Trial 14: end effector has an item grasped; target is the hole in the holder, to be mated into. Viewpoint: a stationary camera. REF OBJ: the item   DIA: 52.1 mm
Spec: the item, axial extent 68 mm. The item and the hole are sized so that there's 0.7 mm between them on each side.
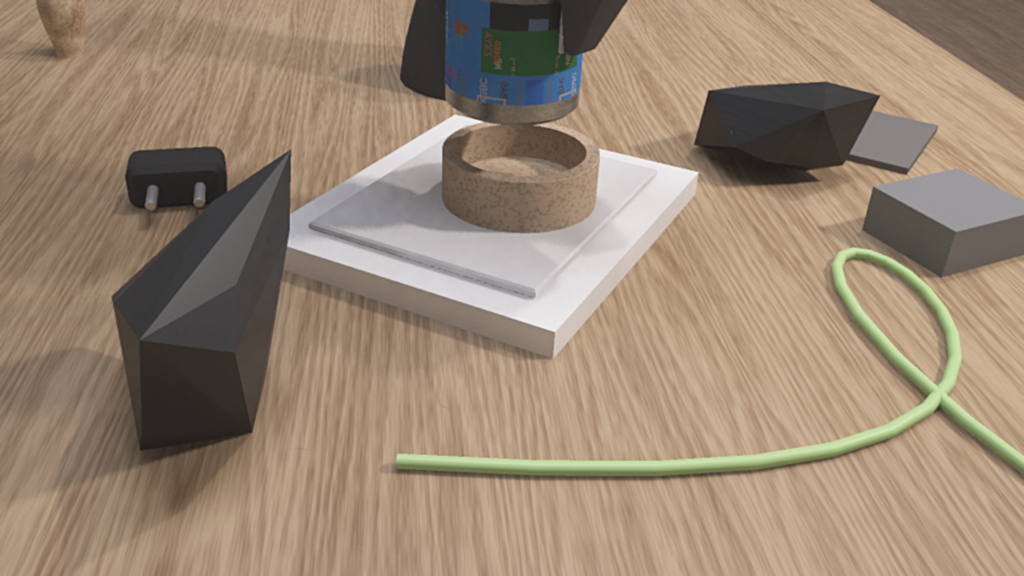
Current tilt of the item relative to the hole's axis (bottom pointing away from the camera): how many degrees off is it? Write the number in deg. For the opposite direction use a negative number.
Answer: 0
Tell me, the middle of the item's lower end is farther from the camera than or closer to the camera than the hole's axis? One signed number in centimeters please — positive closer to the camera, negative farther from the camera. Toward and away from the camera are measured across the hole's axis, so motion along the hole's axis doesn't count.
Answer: 0.62
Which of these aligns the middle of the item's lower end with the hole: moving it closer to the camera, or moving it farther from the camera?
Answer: Farther
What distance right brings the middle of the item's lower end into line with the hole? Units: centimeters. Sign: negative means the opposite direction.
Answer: 0.45
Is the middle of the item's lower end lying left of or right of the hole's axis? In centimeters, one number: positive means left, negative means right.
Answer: 0.45
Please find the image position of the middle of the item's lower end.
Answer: (512, 102)
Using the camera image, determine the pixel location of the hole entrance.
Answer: (521, 148)
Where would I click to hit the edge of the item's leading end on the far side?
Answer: (513, 81)
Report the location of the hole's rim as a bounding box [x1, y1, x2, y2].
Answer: [456, 124, 586, 176]
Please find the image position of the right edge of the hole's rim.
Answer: (586, 151)
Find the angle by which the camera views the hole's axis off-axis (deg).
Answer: 67
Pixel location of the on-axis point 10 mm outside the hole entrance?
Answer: (522, 125)
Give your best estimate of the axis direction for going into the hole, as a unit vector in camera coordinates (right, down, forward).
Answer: [-0.04, 0.86, 0.52]
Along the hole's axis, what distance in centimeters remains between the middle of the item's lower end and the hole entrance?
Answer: 2.18 cm
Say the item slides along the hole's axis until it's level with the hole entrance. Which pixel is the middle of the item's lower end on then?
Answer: (509, 154)
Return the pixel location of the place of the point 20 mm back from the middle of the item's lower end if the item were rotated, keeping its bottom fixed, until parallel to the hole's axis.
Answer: (514, 52)
